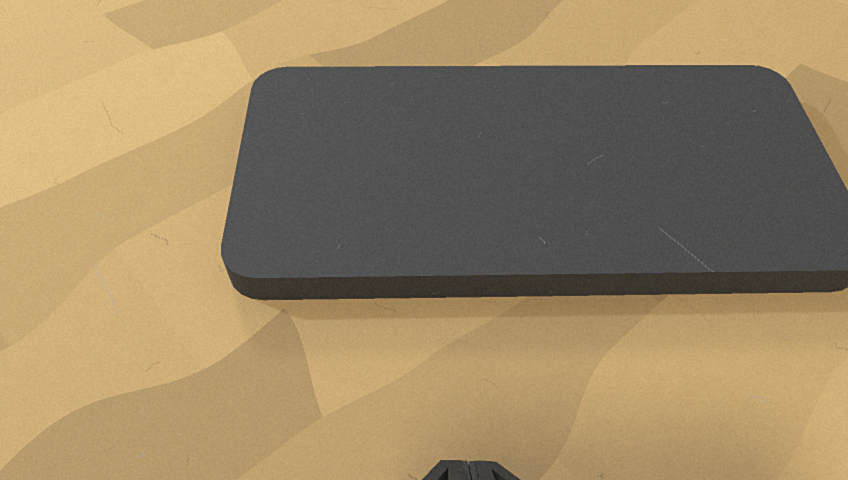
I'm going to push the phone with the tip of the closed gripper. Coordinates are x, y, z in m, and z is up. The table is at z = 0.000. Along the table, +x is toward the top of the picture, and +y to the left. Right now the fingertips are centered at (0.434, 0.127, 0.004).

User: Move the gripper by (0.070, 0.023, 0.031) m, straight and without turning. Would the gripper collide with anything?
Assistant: No

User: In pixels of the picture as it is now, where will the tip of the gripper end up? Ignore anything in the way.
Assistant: (360, 113)

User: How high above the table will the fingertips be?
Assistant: 0.036 m

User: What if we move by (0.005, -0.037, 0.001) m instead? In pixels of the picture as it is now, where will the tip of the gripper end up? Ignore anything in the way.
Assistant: (653, 453)

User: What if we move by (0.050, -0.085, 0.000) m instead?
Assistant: (808, 271)

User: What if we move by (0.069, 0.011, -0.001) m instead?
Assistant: (413, 210)
